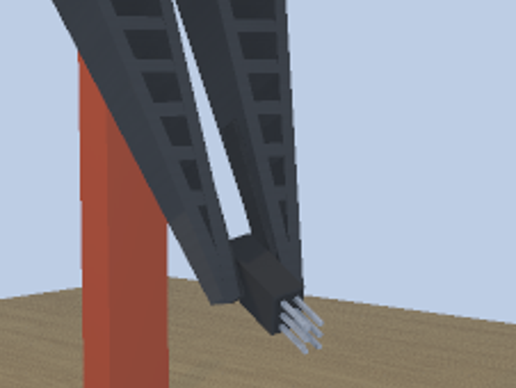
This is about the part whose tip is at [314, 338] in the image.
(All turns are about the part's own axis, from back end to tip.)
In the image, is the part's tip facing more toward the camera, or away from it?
Toward
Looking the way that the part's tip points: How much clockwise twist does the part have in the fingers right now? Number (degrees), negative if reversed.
16
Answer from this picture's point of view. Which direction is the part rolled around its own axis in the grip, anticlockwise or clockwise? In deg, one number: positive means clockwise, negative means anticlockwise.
-16
